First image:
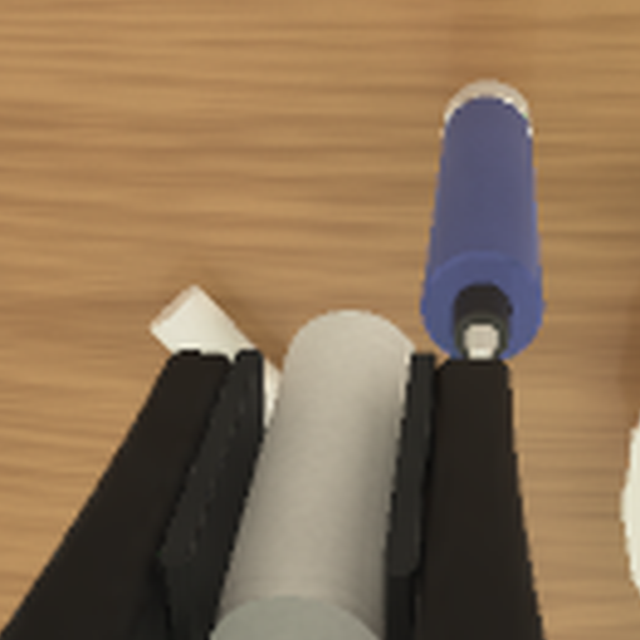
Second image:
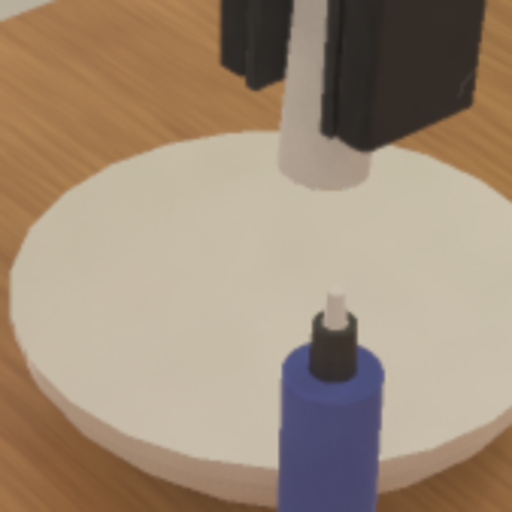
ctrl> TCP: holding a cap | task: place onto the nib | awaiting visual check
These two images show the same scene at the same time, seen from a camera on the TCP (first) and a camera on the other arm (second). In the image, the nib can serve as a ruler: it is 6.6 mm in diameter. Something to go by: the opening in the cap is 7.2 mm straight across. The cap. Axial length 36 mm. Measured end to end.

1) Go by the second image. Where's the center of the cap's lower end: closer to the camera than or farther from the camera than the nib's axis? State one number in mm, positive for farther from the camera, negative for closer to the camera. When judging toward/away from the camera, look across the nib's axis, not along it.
-15.8
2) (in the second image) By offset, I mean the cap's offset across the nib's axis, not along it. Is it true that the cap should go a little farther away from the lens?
Yes
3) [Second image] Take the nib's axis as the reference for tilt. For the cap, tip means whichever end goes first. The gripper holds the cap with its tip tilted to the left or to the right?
The tip is tilted to the left.
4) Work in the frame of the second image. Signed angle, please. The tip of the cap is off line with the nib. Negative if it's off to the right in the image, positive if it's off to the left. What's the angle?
4°
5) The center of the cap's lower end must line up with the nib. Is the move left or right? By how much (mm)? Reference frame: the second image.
2.3 mm right
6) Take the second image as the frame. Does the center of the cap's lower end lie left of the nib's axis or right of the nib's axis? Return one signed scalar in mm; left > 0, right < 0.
2.3
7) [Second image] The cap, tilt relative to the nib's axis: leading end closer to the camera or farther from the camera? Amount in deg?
4° closer
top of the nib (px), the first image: (480, 358)
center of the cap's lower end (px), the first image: (353, 368)
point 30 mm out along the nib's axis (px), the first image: (476, 506)
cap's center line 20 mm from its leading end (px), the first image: (325, 513)
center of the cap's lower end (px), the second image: (323, 167)
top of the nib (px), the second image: (336, 291)
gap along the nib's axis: 29.7 mm
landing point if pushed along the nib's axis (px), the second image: (314, 367)
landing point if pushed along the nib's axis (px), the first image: (381, 242)
